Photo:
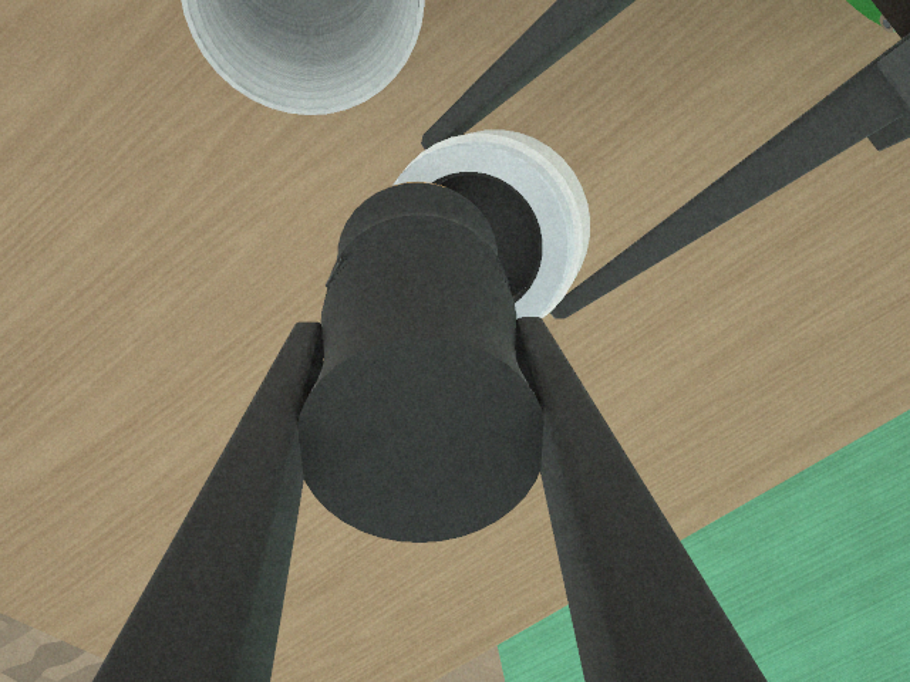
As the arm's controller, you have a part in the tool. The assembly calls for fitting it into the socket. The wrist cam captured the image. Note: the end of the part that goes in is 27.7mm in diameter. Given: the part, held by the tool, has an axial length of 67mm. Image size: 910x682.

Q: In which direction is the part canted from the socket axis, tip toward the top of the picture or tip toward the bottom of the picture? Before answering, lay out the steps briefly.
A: Tip at (417, 246)
50 mm back along its center line: (420, 378)
If it were straight, that would be at (309, 312)
The difference has a component of 63.8 px toward the bottom of the picture
At about 6.67 px/mm, that's 63.8 / 6.67 = 9.6 mm
Its back end leans asin(9.6 / 50) = 11° that way, so its tip points toward the top of the picture
Answer: Up

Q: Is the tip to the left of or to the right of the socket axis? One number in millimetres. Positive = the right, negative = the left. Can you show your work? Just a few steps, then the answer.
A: Tip at (417, 246), socket at (470, 245)
Gap along the axis ≈ 4.9 mm
Pushed straight in, it lands at (424, 242)
Its miss has a component of 45.3 px to the left
Scale that way ≈ 4.75 px/mm
Offset = 45.3 / 4.75 = 9.5 mm
Answer: -9.5

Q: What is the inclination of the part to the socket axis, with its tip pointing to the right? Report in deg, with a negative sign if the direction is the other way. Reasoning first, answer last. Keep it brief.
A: Tip at (417, 246)
50 mm back along its center line: (420, 378)
If it were straight, that would be at (309, 312)
The difference has a component of 100.7 px to the right
At about 6.6 px/mm, that's 100.7 / 6.6 = 15.3 mm
Its back end leans asin(15.3 / 50) = 18° that way, so its tip points to the left
Answer: -18
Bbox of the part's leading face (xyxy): [351, 183, 483, 305]
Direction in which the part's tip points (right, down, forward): [-0.05, -0.48, 0.88]
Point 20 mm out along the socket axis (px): (442, 266)
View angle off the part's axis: 22°
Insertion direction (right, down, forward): [0.26, -0.29, 0.92]
